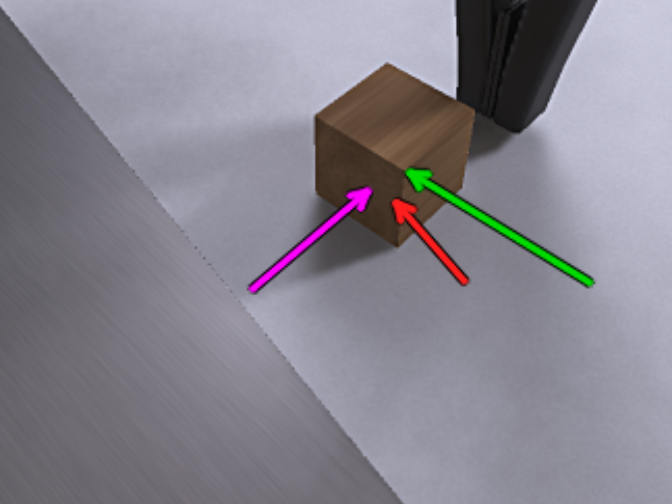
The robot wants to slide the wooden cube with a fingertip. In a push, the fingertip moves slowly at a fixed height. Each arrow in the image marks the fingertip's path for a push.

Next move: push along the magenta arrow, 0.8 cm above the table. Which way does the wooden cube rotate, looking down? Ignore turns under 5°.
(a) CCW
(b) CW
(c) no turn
c
